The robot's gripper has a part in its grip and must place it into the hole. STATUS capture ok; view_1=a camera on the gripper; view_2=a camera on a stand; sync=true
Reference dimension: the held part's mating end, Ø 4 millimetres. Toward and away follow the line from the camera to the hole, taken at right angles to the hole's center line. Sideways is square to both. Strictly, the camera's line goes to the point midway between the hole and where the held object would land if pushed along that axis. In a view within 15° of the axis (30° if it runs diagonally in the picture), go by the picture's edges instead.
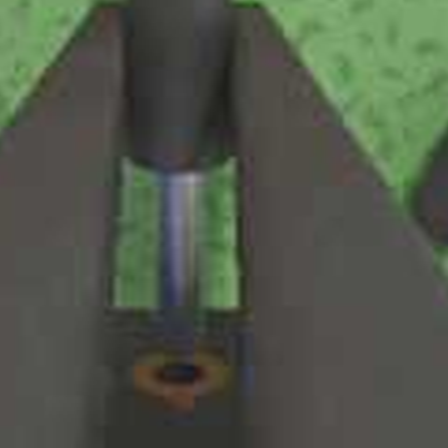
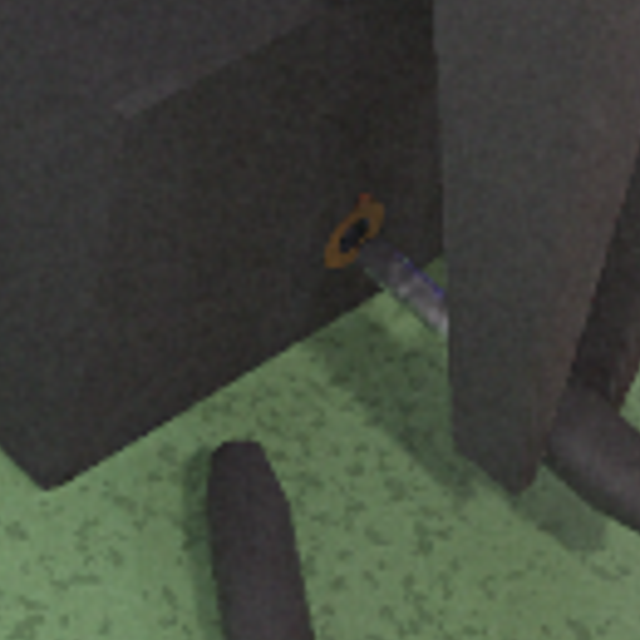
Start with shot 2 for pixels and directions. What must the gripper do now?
It's lined up and straight, so guide it straight in.
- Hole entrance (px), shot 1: [179, 373]
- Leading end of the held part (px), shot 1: [179, 352]
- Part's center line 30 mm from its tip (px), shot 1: [178, 17]
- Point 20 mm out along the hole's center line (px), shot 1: [178, 154]
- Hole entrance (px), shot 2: [353, 235]
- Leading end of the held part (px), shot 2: [365, 247]
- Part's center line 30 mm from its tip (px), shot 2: [573, 431]
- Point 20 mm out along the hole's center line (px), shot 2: [489, 355]
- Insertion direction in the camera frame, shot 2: [-0.66, -0.51, 0.55]
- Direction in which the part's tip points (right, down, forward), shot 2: [-0.66, -0.51, 0.55]
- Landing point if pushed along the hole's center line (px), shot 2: [353, 236]
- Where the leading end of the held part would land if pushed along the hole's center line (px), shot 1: [179, 372]
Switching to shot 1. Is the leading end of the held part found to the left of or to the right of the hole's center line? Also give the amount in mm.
0.0 mm
